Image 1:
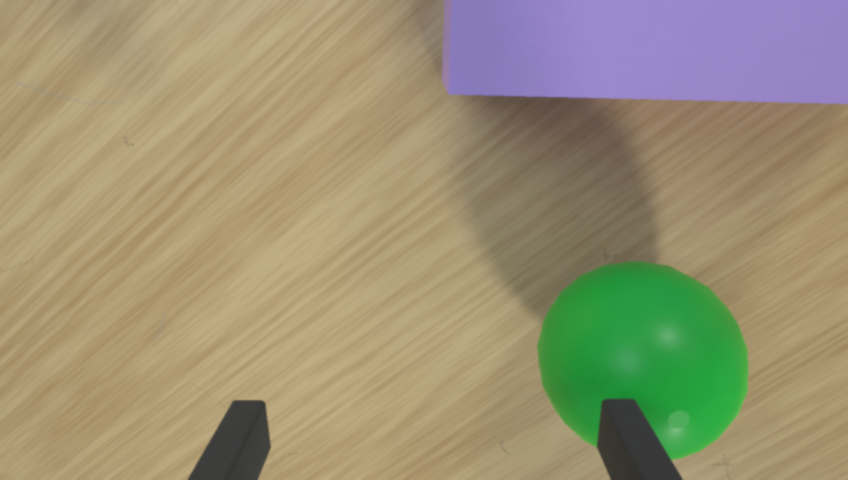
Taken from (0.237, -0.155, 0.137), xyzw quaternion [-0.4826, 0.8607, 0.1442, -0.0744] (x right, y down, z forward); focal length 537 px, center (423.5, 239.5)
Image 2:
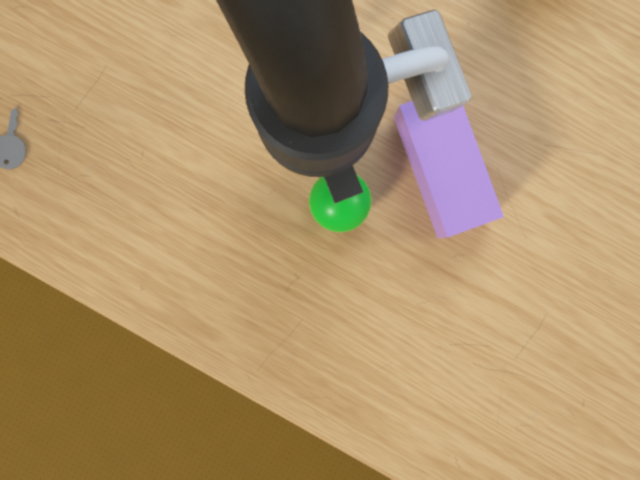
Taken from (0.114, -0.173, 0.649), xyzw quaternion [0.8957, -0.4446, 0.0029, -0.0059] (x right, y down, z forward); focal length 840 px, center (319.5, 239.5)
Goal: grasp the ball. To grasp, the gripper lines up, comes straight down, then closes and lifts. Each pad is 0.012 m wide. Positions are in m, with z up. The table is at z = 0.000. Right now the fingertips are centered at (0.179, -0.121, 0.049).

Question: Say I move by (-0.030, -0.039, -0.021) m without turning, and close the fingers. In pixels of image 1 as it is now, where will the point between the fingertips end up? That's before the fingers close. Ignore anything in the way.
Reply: (640, 383)

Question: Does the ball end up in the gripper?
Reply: Yes.

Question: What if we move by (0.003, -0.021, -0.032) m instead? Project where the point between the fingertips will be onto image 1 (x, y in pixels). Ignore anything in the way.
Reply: (500, 291)

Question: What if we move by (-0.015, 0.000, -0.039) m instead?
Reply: (461, 369)

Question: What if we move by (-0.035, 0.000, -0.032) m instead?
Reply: (500, 440)

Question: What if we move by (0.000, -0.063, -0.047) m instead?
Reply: (641, 197)

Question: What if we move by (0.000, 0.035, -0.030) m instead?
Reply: (318, 404)

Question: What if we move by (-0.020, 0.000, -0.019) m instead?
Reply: (476, 431)
